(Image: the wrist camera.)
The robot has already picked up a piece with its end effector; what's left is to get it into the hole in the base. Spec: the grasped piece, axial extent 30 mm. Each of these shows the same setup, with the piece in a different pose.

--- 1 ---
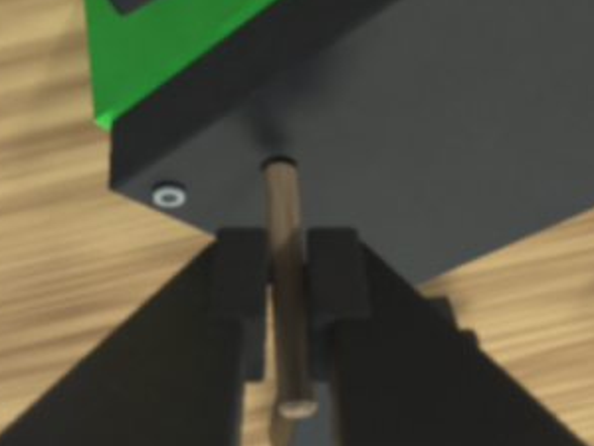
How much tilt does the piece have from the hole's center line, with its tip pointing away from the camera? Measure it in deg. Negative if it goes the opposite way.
-1
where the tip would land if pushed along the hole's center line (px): (277, 151)

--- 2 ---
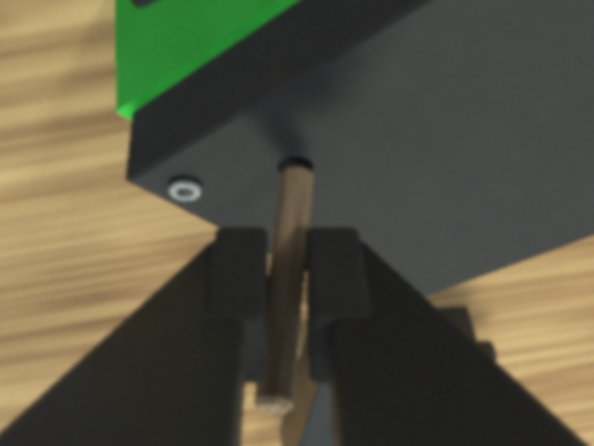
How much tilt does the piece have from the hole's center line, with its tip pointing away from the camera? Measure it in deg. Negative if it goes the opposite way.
3
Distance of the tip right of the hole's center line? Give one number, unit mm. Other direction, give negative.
0
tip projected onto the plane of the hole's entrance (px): (297, 156)

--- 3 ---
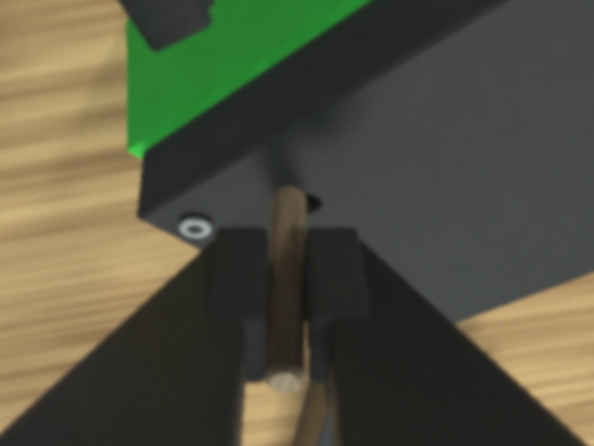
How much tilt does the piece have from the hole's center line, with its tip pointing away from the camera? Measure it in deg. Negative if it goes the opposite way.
18
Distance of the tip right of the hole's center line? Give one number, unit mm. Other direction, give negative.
-2
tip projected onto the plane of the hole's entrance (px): (289, 192)

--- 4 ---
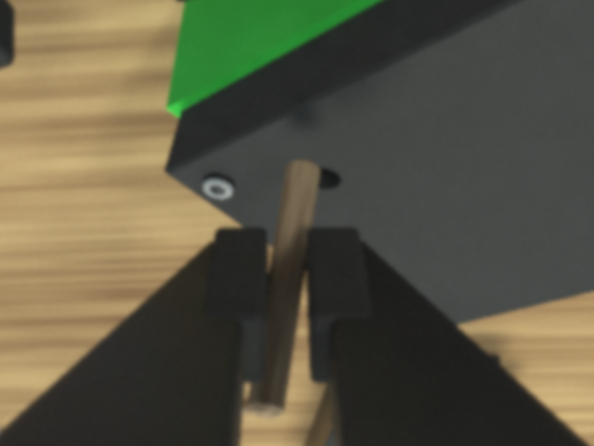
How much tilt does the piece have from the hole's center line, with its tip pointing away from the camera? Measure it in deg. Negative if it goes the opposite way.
-7
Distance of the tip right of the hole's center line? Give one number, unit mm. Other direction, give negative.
-3
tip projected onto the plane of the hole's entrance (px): (309, 134)

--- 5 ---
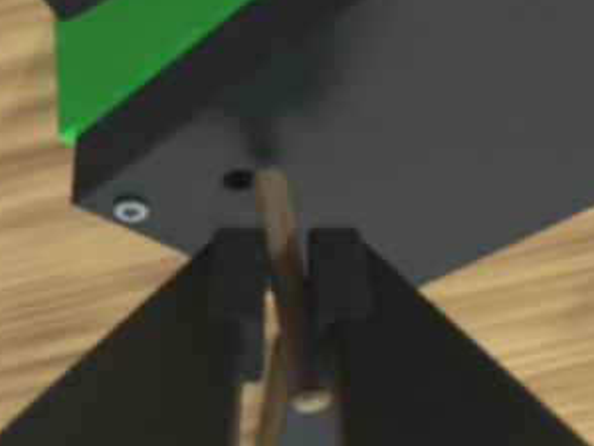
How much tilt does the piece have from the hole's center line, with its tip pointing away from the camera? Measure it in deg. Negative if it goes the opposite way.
3
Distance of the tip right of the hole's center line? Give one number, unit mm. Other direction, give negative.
4
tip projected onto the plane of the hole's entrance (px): (266, 162)

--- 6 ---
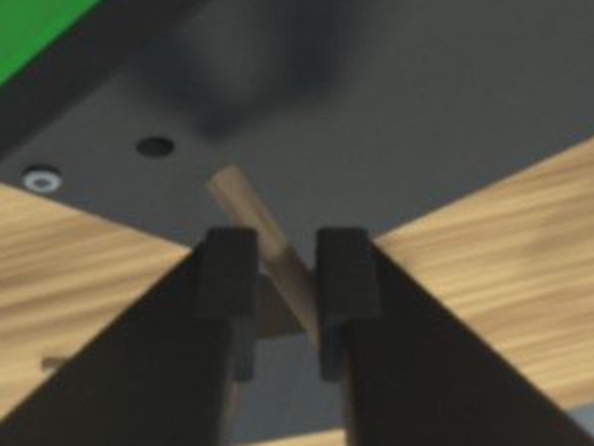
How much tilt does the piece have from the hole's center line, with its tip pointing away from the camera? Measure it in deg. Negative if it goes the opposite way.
-11
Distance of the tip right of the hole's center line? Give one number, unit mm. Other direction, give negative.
7
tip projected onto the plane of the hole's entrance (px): (216, 144)

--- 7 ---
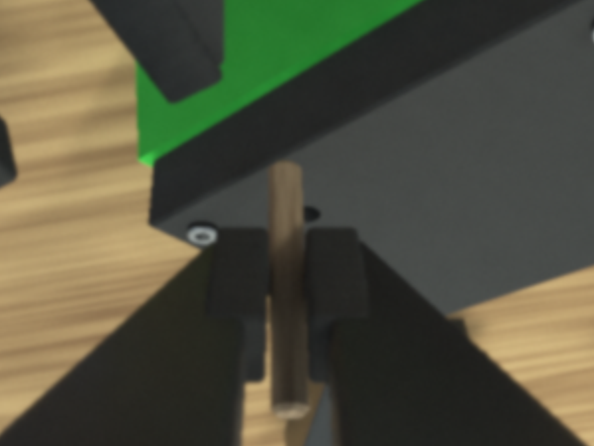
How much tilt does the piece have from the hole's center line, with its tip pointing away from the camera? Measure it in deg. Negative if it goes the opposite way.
-1
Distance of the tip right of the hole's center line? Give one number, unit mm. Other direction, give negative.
-2
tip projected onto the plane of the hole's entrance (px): (284, 151)

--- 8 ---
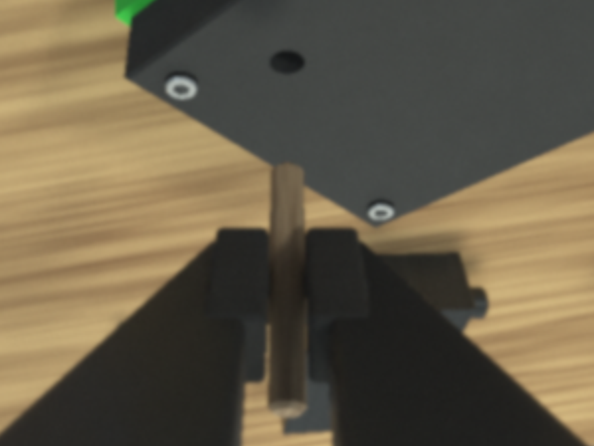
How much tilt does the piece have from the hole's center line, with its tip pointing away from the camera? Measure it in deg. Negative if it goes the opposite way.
0
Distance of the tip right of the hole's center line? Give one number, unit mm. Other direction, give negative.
0
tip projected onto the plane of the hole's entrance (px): (287, 62)
